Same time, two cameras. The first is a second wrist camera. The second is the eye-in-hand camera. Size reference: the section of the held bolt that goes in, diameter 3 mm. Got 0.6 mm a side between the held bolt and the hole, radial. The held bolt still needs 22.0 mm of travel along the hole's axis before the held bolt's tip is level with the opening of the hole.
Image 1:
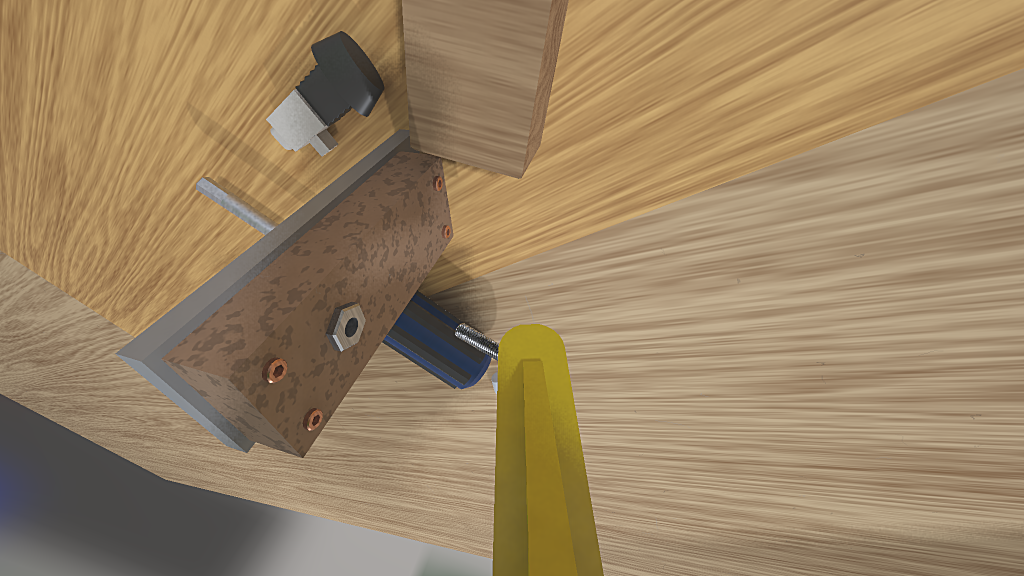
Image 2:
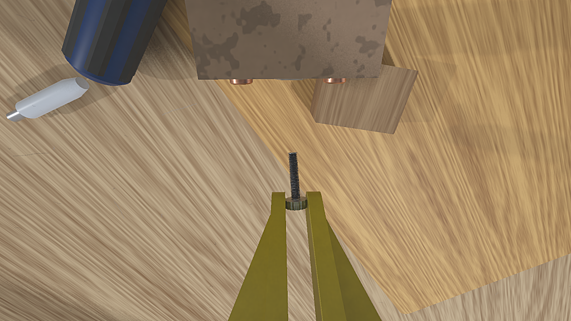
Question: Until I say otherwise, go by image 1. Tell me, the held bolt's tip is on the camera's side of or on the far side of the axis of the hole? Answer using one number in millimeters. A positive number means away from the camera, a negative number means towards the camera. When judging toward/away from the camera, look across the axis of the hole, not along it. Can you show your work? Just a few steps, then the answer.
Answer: Image 1: leading end at [460, 329], hole at [351, 327]
Image 2: leading end at [292, 152], hole at [291, 78]
Let g be the gap along the axis, d the offset away from image 1's camera, and s the offset downward in image 1
s ≈ -4.3 mm
In image 1 it looks 19.4 mm out along the axis: 0.83 g + 0.55 d + 0.02 s = 19.4
In image 2 it looks 0.5 mm across the axis (right is positive): -0.84 d - 0.54 s = 0.5
Solving: g = 22.0 mm, d = 2.2 mm
So: 2.2
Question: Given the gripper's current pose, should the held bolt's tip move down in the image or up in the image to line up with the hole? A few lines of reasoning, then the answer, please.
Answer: Leading end at [460, 329], hole at [351, 327]
Gap along the axis ≈ 22.0 mm
Pushed straight in, it lands at [363, 308]
Its miss has a component of 21.1 px up in the image
Scale that way ≈ 4.9 px/mm
Offset = 21.1 / 4.9 = 4.3 mm
So: Down
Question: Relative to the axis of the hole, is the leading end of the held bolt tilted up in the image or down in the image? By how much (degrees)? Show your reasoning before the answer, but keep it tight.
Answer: Leading end at [460, 329]
10 mm back along its center line: [498, 352]
If it were straight, that would be at [508, 340]
The difference has a component of 14.0 px down in the image
At about 5.36 px/mm, that's 14.0 / 5.36 = 2.6 mm
Its rear end leans asin(2.6 / 10) = 15° that way, so its leading end points up in the image
So: Up, 15°
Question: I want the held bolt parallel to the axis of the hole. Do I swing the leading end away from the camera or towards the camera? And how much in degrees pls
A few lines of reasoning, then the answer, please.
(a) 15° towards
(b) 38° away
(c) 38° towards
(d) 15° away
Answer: If it were straight, the held bolt would be seen about 71° from end-on
It's seen about 56° from end-on
Its rear end leans 71 - 56 = 15° towards the camera, so its leading end points away from the camera
So: a
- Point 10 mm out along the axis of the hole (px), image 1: [395, 337]
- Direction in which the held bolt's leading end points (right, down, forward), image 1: [-0.79, -0.36, 0.50]
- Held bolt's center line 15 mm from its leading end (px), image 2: [295, 199]
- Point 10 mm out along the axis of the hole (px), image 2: [291, 118]
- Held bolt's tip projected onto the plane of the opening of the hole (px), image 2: [293, 76]
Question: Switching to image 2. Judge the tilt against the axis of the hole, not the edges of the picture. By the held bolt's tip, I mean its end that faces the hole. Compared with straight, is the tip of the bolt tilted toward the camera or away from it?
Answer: The tip is tilted 21° away from the camera.
